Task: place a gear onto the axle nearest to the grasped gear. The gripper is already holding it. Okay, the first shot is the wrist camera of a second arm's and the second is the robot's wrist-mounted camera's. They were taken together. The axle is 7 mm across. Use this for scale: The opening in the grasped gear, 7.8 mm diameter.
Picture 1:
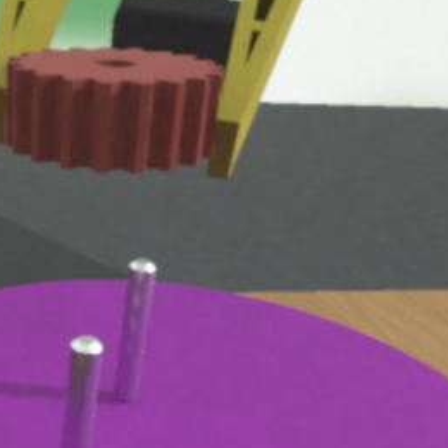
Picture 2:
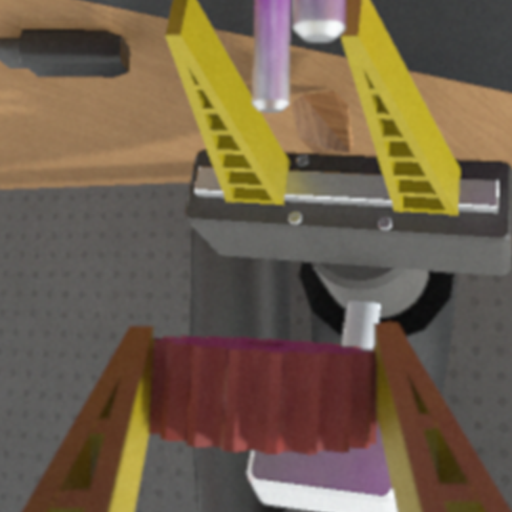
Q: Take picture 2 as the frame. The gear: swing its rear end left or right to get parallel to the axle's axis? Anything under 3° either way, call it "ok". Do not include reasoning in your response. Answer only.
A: ok
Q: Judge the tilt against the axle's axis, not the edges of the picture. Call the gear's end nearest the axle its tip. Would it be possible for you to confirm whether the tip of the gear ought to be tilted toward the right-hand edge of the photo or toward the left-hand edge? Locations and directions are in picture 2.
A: It ought to be tilted toward the left-hand edge.
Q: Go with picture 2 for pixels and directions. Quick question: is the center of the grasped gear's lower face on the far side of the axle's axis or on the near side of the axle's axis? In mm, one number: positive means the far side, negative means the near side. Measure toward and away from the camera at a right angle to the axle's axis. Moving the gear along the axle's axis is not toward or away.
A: 0
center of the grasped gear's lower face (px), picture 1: (108, 144)
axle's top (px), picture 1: (87, 340)
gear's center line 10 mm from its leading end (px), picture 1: (112, 91)
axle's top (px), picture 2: (270, 110)
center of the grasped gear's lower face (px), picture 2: (266, 344)
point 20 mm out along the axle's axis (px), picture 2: (269, 216)
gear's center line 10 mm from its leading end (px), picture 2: (262, 402)
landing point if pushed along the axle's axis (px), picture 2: (269, 110)
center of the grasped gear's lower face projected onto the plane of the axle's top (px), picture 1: (86, 339)
